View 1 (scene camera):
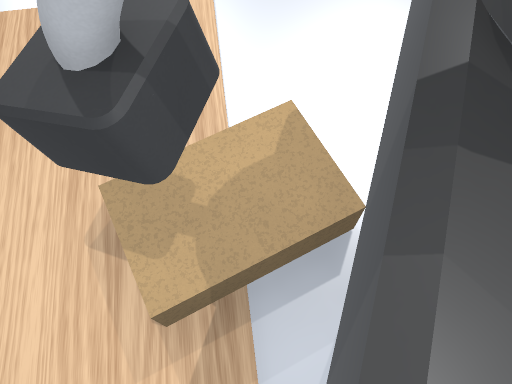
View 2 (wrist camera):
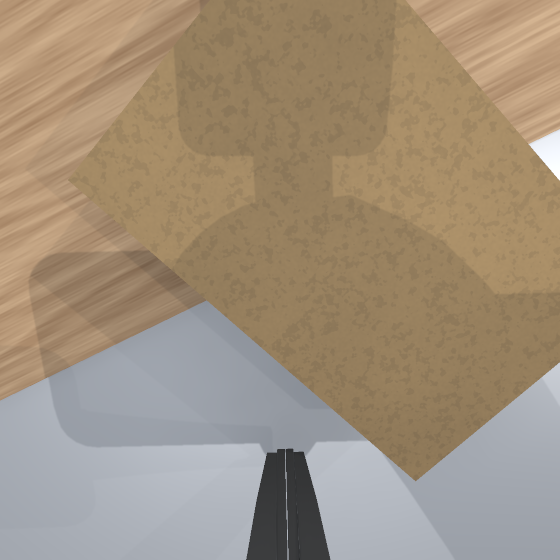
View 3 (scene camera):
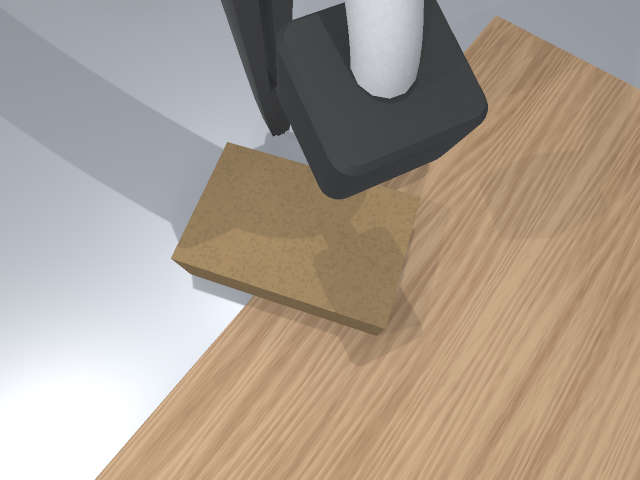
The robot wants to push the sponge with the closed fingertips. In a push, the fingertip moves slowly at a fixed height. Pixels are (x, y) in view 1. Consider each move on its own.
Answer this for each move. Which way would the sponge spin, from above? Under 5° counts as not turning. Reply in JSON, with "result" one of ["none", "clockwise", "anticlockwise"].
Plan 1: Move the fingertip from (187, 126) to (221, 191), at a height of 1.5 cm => {"result": "none"}
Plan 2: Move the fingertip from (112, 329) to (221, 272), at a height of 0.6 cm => {"result": "anticlockwise"}
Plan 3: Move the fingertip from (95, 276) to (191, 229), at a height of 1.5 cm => {"result": "none"}
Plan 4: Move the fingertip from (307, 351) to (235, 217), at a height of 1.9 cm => {"result": "none"}
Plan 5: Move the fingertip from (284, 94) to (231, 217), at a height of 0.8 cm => {"result": "clockwise"}
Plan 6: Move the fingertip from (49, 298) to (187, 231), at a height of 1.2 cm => {"result": "none"}
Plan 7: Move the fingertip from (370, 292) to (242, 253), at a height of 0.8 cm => {"result": "clockwise"}
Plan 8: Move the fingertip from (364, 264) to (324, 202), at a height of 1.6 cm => {"result": "anticlockwise"}
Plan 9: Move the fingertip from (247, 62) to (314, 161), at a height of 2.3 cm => {"result": "clockwise"}
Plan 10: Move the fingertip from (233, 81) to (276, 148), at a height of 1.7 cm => {"result": "clockwise"}
